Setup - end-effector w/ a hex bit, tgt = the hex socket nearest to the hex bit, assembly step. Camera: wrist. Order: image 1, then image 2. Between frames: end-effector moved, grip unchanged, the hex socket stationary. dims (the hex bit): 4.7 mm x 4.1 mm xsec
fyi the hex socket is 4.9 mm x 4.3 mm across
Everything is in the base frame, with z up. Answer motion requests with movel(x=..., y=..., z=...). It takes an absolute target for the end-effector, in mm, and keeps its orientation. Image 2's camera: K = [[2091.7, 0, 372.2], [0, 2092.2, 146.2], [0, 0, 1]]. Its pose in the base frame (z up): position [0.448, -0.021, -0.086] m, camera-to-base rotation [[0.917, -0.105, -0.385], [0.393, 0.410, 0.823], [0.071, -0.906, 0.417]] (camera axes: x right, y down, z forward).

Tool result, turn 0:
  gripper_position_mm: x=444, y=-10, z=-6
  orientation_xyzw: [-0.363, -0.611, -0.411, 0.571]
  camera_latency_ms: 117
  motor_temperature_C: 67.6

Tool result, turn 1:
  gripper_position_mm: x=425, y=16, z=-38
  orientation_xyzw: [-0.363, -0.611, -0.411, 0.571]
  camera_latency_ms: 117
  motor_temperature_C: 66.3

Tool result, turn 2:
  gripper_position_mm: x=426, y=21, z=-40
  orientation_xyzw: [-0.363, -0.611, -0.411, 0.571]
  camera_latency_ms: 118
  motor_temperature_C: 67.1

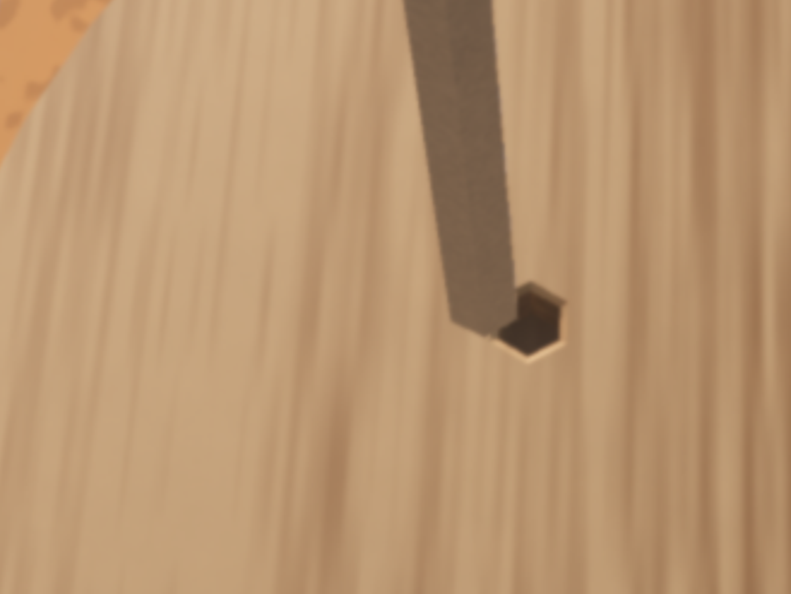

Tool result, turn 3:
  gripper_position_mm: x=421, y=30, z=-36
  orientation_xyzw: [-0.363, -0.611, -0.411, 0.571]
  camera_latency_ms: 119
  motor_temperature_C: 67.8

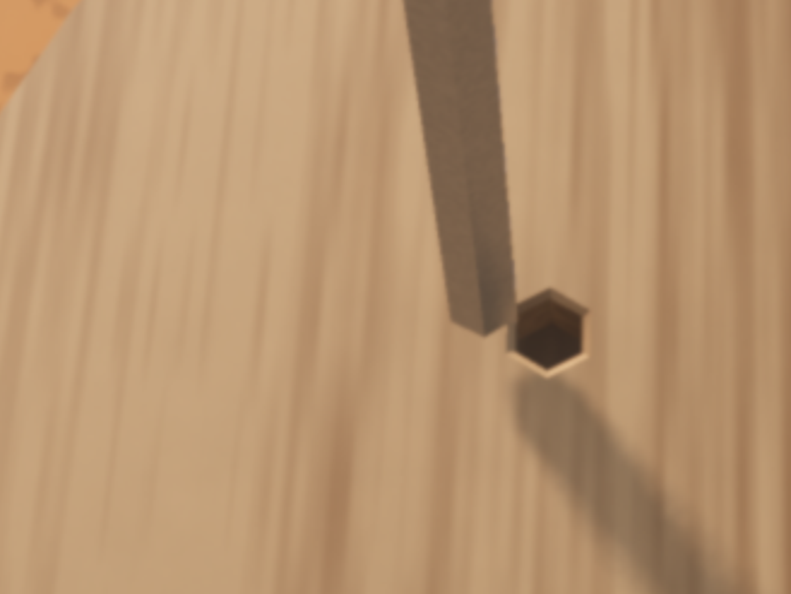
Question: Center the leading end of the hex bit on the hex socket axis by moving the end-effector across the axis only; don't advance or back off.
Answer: movel(x=425, y=31, z=-36)
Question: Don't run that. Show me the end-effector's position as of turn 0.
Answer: x=444, y=-10, z=-6
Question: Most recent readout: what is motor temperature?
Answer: 67.8 C
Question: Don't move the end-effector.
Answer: movel(x=421, y=30, z=-36)
